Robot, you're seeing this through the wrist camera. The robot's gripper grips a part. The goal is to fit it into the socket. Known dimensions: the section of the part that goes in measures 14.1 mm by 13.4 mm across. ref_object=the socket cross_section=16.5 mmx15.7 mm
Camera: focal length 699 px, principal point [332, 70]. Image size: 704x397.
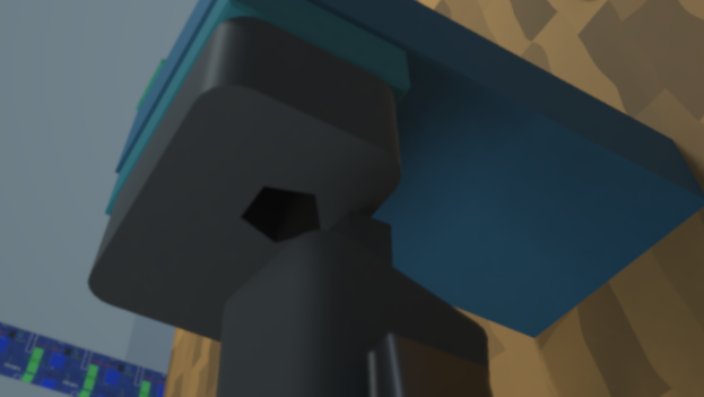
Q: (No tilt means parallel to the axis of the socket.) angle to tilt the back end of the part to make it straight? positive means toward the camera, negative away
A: -6°
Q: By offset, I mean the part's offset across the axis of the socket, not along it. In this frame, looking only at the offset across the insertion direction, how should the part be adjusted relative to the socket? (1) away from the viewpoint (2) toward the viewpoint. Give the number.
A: 2
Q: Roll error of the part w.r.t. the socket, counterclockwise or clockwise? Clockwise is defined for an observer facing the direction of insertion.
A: Clockwise
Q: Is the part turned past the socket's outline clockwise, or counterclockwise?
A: clockwise
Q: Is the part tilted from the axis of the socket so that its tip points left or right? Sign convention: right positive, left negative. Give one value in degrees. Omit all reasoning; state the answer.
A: 3
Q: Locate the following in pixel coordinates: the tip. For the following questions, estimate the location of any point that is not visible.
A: [358, 237]
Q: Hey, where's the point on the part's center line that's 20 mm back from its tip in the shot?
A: [356, 320]
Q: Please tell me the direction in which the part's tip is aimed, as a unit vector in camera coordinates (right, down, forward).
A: [0.05, -0.49, 0.87]
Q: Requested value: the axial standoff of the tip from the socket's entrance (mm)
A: 4
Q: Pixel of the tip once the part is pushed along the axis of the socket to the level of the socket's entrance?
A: [357, 220]
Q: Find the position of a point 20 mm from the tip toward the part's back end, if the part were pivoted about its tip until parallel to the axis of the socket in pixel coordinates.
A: [361, 327]
